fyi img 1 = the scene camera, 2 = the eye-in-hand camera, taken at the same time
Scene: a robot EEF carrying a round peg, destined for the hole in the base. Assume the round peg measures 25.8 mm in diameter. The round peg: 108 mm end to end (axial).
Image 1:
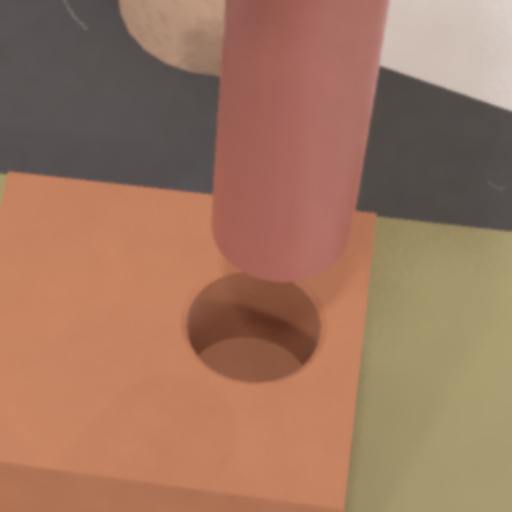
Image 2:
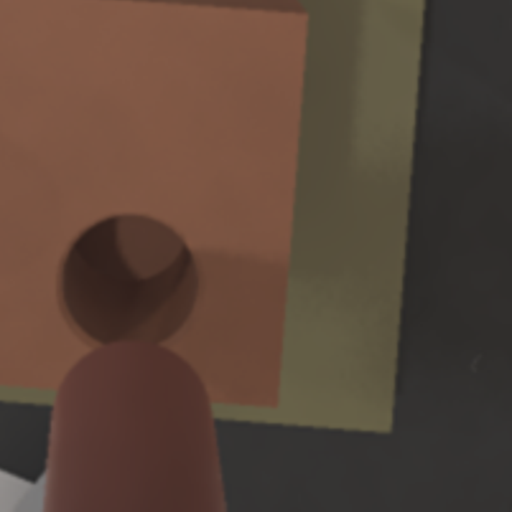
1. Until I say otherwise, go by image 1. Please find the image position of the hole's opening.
(253, 322)

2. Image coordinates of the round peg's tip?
(281, 224)

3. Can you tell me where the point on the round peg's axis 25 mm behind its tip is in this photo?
(290, 139)

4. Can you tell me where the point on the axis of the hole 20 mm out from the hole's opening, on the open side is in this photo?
(259, 264)

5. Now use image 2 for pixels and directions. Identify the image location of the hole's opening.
(130, 285)

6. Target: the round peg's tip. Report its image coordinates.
(132, 420)

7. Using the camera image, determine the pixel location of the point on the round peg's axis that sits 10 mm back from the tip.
(133, 466)

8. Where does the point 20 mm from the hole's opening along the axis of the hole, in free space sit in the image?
(131, 349)

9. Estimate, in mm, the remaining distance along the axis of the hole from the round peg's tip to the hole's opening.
33.3 mm

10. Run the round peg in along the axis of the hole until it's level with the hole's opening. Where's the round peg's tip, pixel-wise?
(130, 301)

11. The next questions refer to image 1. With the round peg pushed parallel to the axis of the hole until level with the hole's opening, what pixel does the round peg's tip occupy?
(269, 323)

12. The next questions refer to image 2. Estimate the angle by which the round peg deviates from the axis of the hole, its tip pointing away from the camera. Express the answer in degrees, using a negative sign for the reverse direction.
0

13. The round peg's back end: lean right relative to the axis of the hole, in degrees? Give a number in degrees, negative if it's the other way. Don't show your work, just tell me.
0

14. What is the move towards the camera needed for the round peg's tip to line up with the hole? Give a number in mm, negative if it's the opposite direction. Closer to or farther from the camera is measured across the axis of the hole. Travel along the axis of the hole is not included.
3.2

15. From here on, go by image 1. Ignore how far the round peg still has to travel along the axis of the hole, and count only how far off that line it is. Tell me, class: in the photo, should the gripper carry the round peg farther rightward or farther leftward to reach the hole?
It should carry it farther leftward.

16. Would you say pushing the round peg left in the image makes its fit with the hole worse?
No
